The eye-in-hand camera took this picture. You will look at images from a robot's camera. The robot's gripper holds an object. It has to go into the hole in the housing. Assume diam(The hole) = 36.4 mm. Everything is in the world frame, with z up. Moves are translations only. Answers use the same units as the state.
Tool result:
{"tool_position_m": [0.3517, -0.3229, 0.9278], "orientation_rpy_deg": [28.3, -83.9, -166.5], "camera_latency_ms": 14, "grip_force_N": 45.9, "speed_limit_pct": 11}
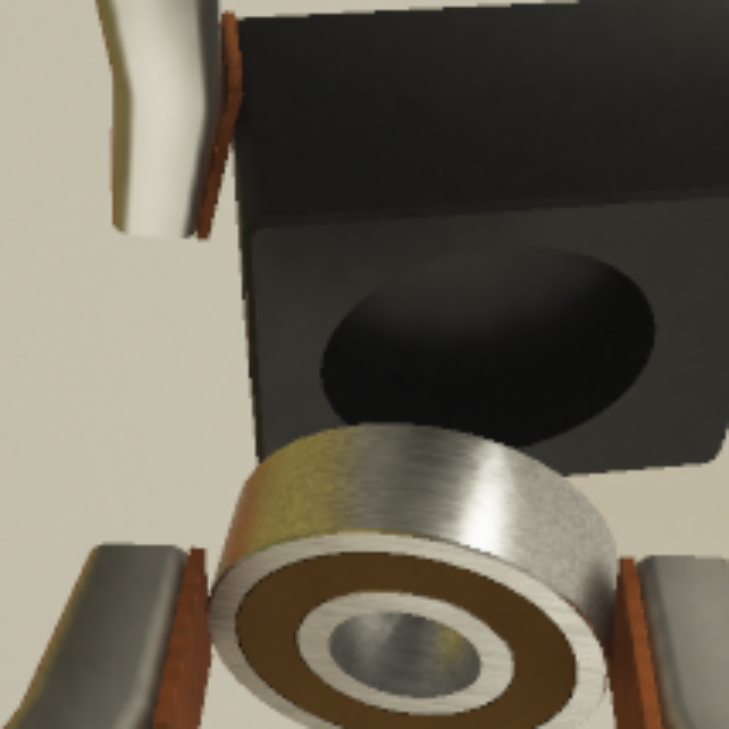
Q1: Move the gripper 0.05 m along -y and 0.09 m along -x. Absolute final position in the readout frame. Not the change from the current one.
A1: [0.2617, -0.3729, 0.9278]
